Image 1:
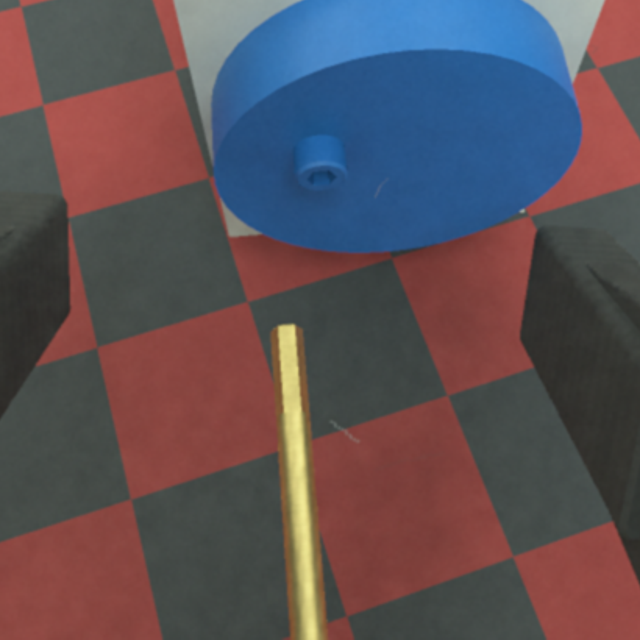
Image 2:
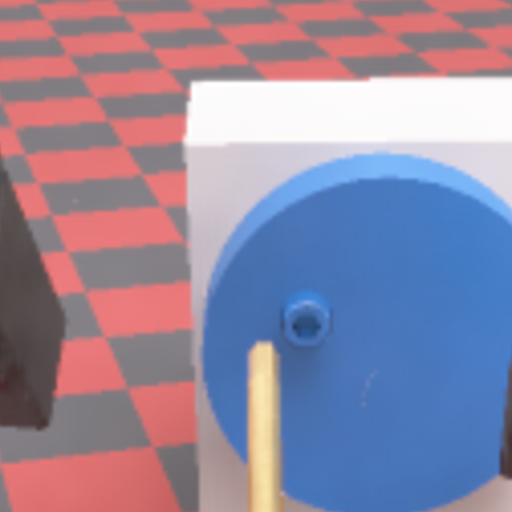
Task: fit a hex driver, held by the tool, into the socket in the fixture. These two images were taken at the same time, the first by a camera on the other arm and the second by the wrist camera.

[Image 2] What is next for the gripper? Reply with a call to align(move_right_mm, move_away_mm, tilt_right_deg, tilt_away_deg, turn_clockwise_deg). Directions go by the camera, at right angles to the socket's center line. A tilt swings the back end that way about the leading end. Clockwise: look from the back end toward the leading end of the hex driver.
align(5.6, 5.3, 0, 0, -2)
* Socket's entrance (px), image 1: (321, 178)
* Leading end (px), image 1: (286, 328)
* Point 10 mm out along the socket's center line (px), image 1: (328, 247)
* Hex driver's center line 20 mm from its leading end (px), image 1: (300, 512)
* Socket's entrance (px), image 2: (306, 326)
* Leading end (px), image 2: (263, 355)
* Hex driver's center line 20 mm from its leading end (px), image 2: (264, 423)
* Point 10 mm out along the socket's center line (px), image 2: (308, 355)
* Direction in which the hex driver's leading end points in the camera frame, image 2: [-0.02, -0.53, 0.85]
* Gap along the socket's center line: 22.4 mm
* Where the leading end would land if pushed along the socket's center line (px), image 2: (262, 290)
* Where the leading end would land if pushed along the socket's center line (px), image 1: (273, 160)
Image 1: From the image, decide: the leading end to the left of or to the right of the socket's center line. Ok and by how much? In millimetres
5.8 mm left
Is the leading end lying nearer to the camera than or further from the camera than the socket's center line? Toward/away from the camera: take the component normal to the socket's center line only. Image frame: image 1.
Nearer
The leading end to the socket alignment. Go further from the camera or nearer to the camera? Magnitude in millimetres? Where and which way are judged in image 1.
5.2 mm further
